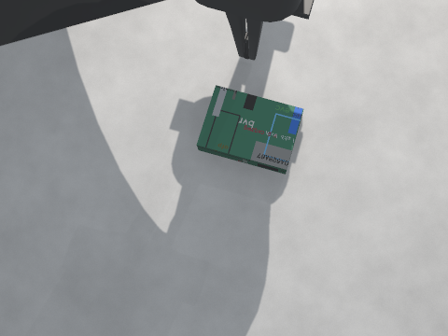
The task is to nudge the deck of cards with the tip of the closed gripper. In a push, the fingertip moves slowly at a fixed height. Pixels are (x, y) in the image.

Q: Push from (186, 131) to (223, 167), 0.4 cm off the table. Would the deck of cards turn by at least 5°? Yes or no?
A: Yes
